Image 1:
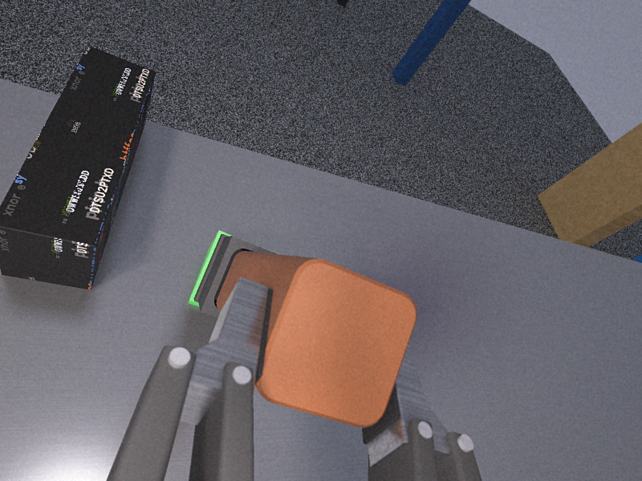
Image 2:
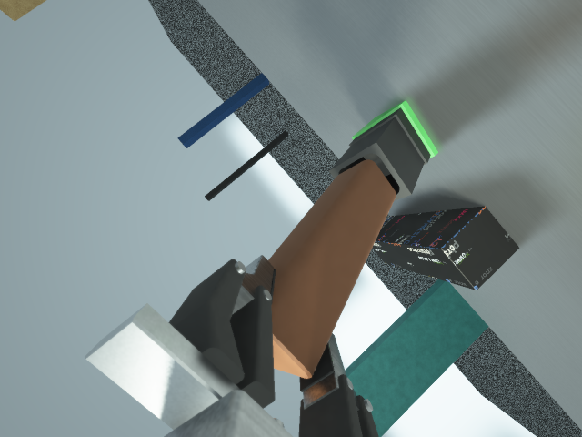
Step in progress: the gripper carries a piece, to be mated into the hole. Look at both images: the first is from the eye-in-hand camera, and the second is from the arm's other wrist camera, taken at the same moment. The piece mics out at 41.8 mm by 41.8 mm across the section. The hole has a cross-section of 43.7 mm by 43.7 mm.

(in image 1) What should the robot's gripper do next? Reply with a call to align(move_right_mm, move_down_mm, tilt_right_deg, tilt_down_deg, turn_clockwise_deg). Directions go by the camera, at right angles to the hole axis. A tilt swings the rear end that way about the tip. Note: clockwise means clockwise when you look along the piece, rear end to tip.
align(0.2, -0.5, 0, 0, 0)
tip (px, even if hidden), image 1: (256, 289)
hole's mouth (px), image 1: (254, 287)
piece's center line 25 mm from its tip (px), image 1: (263, 294)
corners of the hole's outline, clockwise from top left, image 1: (236, 244), (295, 268), (272, 328), (210, 307)
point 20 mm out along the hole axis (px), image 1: (259, 290)
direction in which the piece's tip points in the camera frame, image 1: [-0.32, 0.01, 0.95]
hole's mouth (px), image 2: (367, 182)
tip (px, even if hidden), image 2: (364, 186)
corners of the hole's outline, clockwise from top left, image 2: (335, 172), (374, 149), (403, 192), (361, 208)
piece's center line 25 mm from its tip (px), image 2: (354, 202)
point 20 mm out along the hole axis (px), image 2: (359, 194)
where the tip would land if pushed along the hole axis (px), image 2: (368, 181)
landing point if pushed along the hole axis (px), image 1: (254, 288)
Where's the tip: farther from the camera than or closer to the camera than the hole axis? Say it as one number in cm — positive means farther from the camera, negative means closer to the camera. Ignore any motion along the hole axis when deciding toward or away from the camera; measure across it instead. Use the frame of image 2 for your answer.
-0.1
